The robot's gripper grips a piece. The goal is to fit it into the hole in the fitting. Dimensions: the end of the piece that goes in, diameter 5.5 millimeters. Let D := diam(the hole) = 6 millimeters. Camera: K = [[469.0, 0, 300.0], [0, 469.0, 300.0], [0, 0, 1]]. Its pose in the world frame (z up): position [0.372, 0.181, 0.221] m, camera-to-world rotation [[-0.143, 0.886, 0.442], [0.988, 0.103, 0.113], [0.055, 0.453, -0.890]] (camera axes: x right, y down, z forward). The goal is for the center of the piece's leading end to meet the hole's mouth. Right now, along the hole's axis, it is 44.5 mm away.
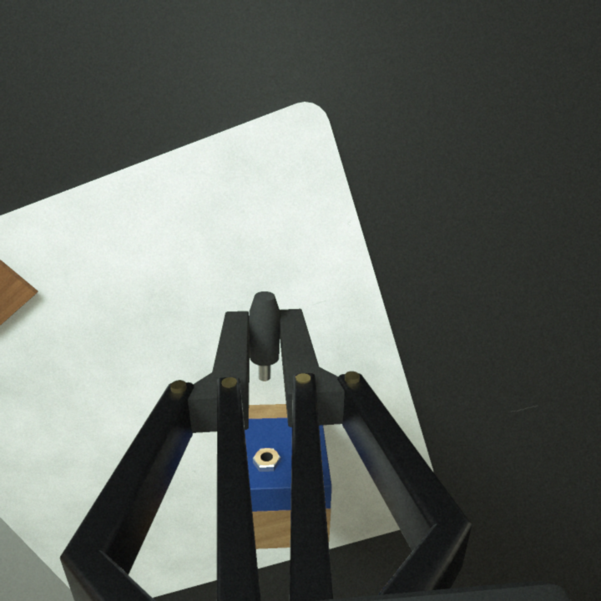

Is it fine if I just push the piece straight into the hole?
Yes. It's lined up and straight, so guide it straight in.
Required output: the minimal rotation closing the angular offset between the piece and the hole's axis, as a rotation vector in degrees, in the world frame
[0, -2, 1]
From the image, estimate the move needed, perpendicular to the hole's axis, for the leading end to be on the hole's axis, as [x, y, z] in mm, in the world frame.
[0.0, 0.0, 0.0]
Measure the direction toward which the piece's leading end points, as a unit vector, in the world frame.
[0.99, 0.11, -0.03]
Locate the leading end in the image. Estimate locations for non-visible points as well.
(264, 378)
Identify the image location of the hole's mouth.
(266, 456)
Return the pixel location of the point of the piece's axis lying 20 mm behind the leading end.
(264, 338)
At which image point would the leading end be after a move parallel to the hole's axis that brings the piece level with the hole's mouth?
(266, 456)
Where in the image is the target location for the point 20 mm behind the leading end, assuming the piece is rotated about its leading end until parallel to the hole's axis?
(263, 338)
